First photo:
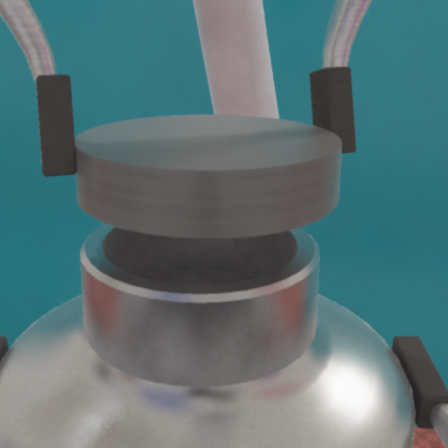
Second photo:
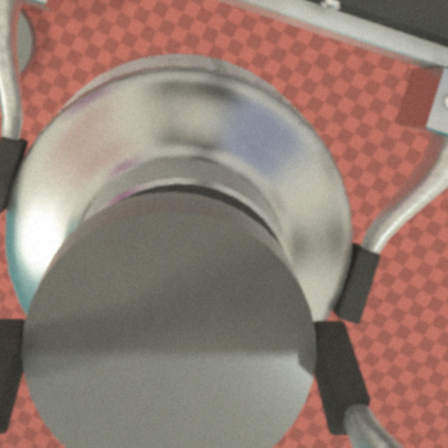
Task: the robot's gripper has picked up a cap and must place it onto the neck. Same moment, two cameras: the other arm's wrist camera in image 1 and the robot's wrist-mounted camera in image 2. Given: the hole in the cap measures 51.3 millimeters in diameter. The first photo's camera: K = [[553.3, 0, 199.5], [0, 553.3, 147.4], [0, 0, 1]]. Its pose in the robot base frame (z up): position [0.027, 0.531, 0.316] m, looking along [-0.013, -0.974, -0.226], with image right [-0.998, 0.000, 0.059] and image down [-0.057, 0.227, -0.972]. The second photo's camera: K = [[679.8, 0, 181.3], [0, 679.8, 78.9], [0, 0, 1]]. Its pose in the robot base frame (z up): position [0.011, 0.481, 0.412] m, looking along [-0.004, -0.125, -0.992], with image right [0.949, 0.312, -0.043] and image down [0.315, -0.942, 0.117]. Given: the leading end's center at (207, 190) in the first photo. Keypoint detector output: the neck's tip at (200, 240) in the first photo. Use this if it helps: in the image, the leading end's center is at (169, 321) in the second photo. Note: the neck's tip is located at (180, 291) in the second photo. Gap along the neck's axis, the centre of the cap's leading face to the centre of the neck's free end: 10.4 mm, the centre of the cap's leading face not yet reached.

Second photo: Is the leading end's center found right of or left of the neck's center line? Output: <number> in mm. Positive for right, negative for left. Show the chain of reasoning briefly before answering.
Leading end at (169, 321), neck at (180, 291)
Gap along the axis ≈ 10.4 mm
Pushed straight on, it lands at (170, 298)
Its miss has a component of 9.9 px left
Scale that way ≈ 4.56 px/mm
Offset = 9.9 / 4.56 = 2.2 mm
Answer: -2.2
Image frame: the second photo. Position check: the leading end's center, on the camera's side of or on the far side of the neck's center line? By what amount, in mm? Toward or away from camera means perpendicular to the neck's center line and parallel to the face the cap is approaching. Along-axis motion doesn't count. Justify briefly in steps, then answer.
The second photo: leading end at (169, 321), neck at (180, 291)
The first photo: leading end at (207, 190), neck at (200, 240)
Let g be the gap along the axis, d the offset away from the second photo's camera, and s the offset to the right in the second photo
s ≈ -2.2 mm
In the second photo it looks 5.8 mm out along the axis: 0.43 g + 0.9 d + 0.01 s = 5.8
In the first photo it looks 10.5 mm out along the axis: 0.92 g + 0.36 d - 0.12 s = 10.5
Solving: g = 10.6 mm, d = 1.4 mm
Answer: Far side, 1.4 mm
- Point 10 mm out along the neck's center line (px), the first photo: (200, 195)
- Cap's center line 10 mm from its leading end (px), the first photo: (207, 145)
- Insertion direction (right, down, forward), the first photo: [0.00, 0.97, 0.22]
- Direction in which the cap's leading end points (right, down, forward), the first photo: [0.00, 0.97, 0.22]
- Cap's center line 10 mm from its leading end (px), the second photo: (169, 347)
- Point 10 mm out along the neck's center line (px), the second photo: (180, 313)
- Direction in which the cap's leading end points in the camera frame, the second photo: [-0.01, -0.14, 0.99]
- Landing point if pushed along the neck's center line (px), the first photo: (207, 236)
